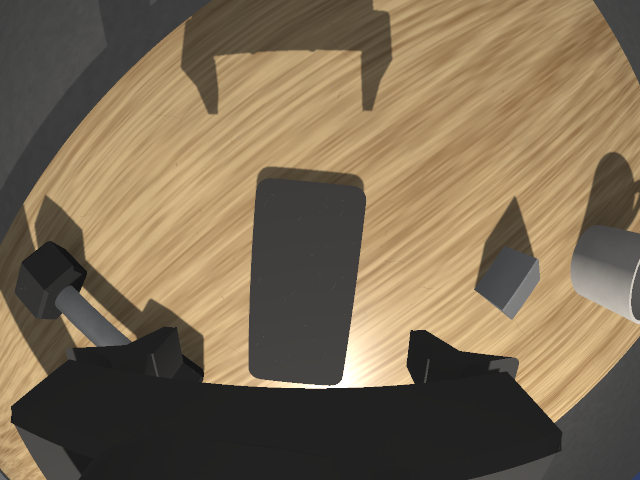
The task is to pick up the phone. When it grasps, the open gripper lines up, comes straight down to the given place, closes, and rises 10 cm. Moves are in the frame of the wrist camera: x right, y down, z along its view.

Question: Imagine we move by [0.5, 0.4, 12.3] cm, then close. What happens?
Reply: A finger hits the phone on the way in.
